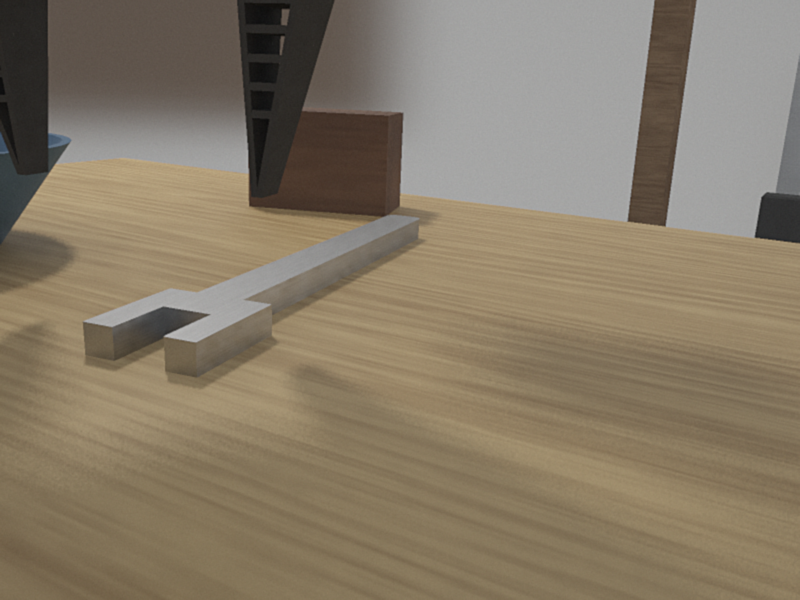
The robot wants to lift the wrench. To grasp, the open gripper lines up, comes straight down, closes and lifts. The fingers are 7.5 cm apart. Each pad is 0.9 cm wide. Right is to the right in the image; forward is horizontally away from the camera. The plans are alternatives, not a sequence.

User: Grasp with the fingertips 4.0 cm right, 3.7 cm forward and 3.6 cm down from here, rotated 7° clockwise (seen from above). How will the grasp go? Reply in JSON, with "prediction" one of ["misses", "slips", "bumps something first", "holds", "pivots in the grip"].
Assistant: {"prediction": "holds"}

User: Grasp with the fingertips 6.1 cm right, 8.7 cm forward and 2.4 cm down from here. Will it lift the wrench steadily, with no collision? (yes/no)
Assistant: no

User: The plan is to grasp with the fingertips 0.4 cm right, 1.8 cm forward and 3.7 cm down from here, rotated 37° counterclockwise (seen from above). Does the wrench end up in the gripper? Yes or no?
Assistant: No

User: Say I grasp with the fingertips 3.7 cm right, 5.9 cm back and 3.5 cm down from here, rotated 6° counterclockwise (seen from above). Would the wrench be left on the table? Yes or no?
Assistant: Yes

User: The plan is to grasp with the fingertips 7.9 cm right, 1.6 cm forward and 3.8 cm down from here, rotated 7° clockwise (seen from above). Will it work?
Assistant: No

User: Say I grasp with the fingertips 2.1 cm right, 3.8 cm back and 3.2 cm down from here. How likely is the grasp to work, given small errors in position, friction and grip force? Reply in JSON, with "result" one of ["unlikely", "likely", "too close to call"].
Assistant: {"result": "too close to call"}
